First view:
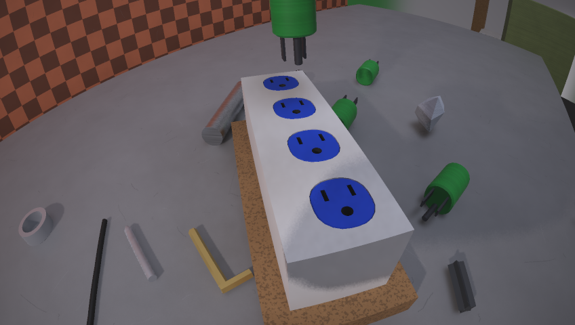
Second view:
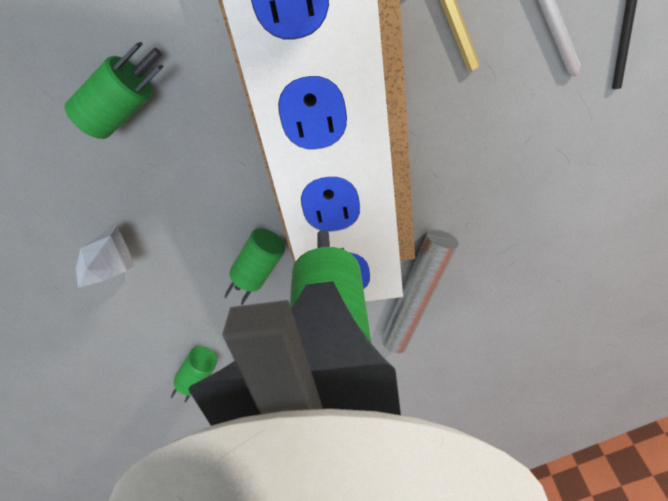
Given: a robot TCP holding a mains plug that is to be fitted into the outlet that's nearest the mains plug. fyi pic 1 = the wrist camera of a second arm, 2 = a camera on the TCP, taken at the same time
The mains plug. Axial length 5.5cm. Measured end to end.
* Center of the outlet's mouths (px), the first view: (294, 107)
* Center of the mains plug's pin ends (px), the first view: (296, 61)
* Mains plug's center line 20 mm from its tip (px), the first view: (294, 29)
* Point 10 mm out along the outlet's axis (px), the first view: (293, 93)
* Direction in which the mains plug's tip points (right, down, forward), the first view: [0.07, 0.77, 0.64]
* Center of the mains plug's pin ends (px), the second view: (325, 245)
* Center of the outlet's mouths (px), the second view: (330, 205)
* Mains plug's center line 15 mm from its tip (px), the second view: (326, 269)
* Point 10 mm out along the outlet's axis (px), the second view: (330, 216)
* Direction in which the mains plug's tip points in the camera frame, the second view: [-0.04, -0.59, 0.80]
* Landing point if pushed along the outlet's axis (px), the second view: (326, 205)
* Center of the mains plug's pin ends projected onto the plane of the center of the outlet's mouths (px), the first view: (296, 107)

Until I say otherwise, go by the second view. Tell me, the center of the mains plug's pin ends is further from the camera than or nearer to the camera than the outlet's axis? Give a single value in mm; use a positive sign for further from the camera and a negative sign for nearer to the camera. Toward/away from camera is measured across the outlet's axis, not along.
0

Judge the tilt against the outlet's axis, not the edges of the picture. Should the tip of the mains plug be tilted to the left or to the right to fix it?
The tip should be tilted to the right.

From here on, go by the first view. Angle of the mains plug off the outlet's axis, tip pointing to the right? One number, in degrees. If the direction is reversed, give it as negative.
2.4

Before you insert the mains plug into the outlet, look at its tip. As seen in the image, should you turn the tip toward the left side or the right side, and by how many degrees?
The left side, 2.4 degrees

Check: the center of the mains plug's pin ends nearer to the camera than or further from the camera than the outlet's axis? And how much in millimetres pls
0 mm
